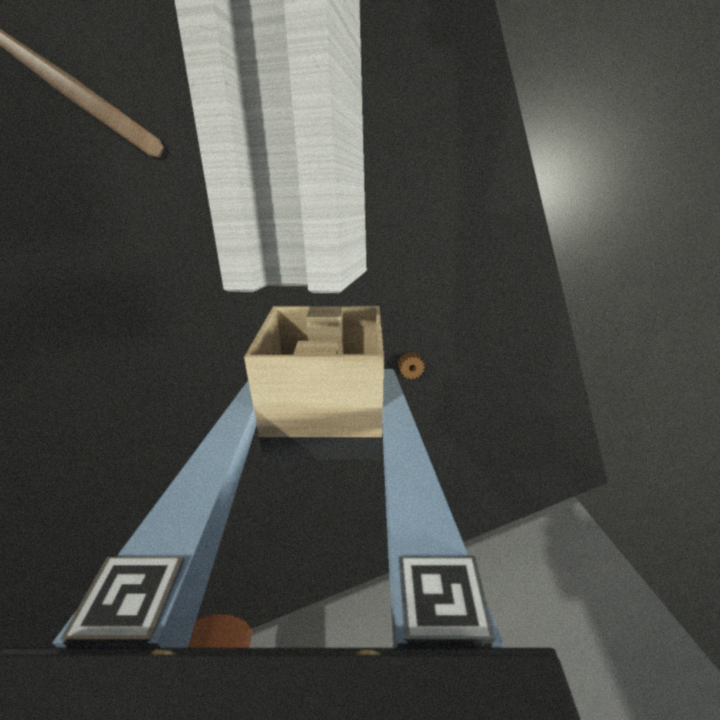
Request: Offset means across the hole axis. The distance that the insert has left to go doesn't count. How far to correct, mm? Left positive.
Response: -5.4 mm

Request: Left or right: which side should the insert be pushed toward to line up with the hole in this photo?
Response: right

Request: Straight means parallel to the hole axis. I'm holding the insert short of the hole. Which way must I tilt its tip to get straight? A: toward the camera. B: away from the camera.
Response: B

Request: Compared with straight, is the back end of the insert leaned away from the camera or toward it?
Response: Away from the camera
